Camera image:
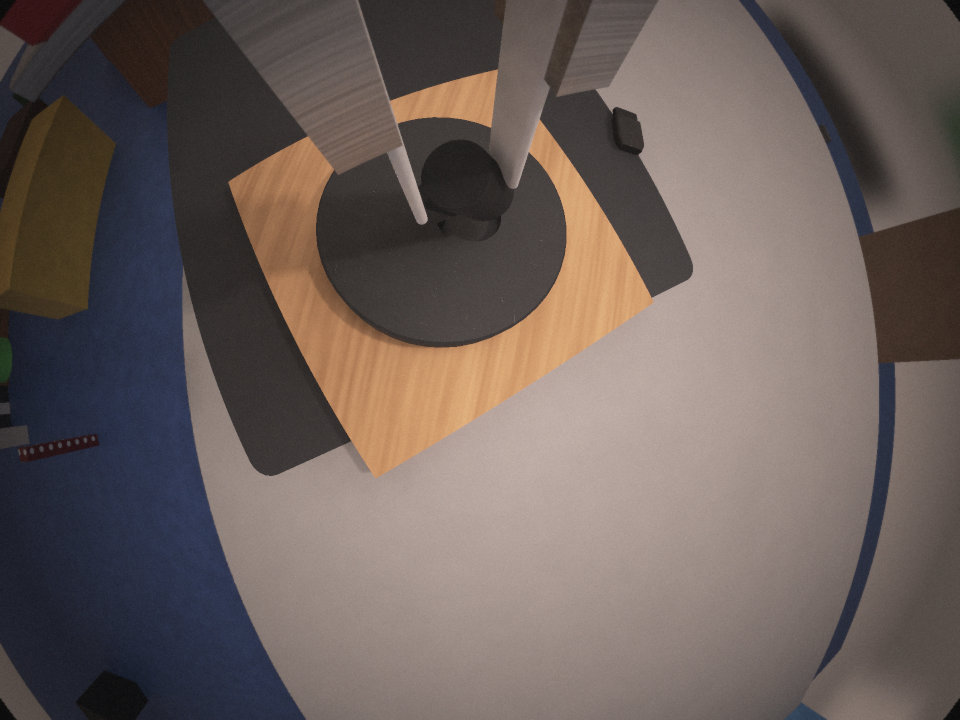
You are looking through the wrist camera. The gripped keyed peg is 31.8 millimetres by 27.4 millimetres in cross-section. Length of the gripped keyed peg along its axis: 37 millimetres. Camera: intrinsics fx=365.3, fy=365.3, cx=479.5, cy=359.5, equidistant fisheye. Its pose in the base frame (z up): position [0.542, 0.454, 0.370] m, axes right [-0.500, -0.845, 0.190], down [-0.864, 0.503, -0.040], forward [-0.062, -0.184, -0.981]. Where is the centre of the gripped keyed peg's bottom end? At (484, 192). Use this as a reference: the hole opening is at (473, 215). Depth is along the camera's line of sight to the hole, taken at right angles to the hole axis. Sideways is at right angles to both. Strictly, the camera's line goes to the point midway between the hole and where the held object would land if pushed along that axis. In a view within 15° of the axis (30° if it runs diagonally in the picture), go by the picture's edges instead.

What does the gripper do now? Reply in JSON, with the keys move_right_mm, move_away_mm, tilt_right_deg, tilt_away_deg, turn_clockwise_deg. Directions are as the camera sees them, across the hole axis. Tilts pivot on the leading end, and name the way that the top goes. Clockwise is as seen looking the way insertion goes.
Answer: {"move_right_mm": -0.4, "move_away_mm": -0.2, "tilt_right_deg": 20, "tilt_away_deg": 27, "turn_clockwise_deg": -6}

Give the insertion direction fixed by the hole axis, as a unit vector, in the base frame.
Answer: [0.00, 0.00, -1.00]

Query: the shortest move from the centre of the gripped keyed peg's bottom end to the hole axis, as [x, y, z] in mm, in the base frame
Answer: [0.2, 0.4, 0.0]
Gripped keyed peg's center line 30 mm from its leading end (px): (461, 178)
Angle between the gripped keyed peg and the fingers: 23°
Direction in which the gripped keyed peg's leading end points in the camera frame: [0.30, -0.25, 0.92]
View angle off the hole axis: 27°
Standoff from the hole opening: 26.1 mm
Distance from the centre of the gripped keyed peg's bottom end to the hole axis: 0.4 mm
